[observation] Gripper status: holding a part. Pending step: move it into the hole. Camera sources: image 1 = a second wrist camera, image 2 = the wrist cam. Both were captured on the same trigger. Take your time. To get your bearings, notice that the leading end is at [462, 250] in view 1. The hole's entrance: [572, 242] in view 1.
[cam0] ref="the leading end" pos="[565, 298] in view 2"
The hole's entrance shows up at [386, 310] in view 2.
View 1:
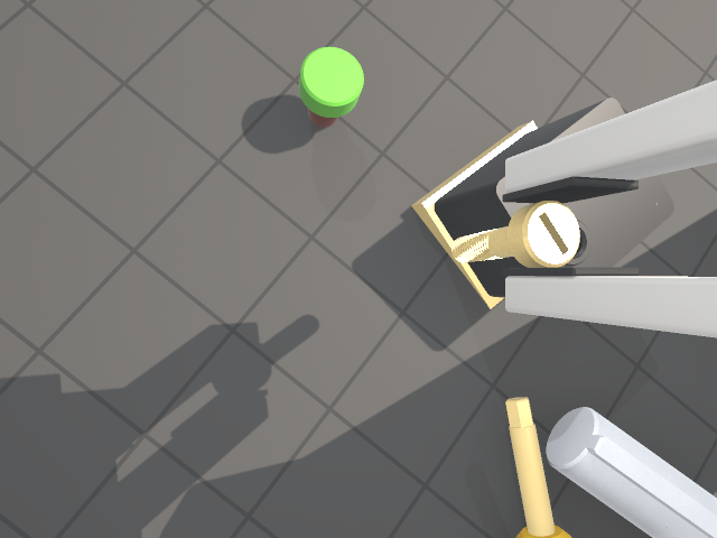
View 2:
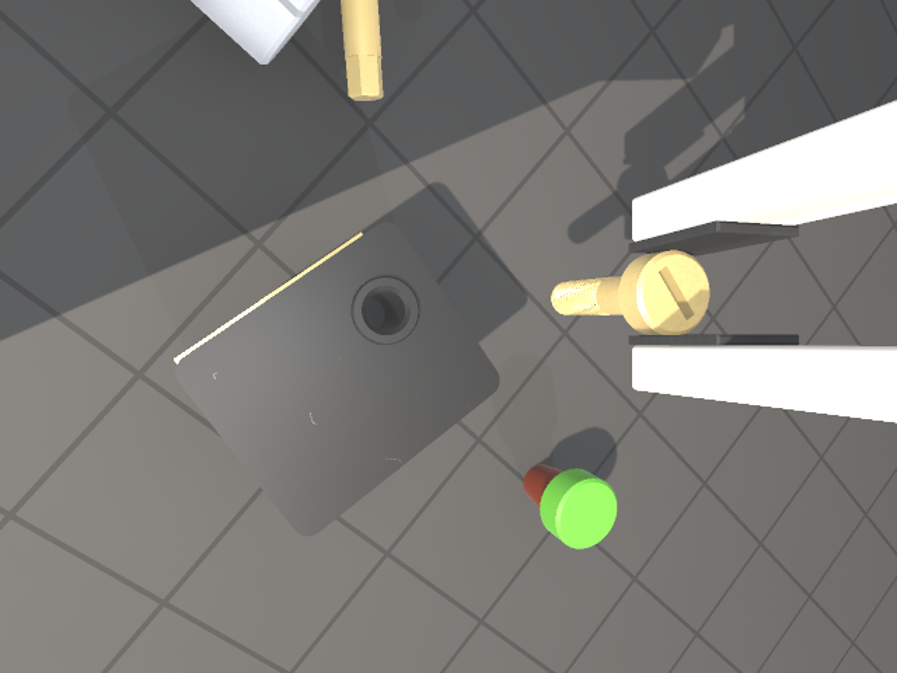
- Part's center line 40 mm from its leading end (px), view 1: [549, 234]
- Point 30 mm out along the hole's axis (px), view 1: [648, 235]
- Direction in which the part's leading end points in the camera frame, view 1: [-0.28, 0.05, 0.96]
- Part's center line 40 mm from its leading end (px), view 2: [670, 293]
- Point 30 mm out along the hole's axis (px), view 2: [419, 302]
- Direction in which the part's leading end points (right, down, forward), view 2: [-0.28, -0.05, 0.96]
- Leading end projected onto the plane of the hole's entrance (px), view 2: [558, 299]
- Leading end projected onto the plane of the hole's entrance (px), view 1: [456, 250]
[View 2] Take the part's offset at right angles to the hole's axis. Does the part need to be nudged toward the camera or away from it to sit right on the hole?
Toward it
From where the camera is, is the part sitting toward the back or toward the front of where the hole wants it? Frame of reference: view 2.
back
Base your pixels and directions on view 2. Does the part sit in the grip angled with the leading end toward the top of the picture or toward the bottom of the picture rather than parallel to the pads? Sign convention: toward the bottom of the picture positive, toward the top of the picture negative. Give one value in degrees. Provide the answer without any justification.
-3
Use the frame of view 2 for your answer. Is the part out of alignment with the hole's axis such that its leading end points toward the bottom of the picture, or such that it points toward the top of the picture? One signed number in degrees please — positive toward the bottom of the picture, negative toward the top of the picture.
-3
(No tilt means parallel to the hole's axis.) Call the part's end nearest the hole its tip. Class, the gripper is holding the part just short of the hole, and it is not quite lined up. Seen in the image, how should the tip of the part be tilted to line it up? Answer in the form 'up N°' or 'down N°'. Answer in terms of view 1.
up 3°
